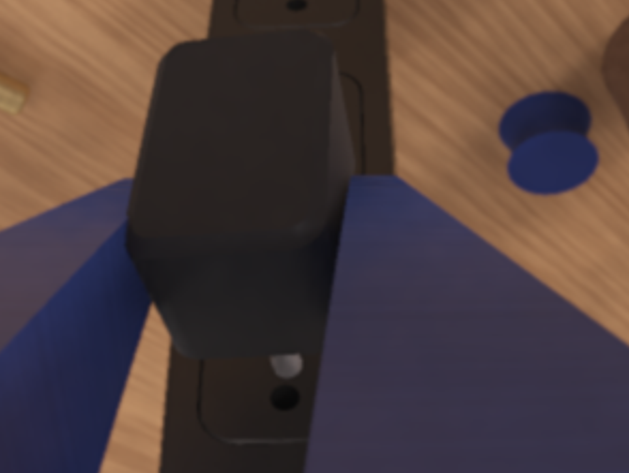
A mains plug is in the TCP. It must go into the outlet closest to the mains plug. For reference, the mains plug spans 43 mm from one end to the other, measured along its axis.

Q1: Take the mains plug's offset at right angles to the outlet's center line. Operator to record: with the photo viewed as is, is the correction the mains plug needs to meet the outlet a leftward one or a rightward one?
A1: Leftward
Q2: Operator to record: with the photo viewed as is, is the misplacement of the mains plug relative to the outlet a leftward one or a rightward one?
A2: Rightward
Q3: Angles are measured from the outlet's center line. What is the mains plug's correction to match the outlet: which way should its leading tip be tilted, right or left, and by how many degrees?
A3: Left, 6 degrees
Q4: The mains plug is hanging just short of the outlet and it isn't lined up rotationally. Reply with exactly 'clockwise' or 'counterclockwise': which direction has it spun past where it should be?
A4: clockwise
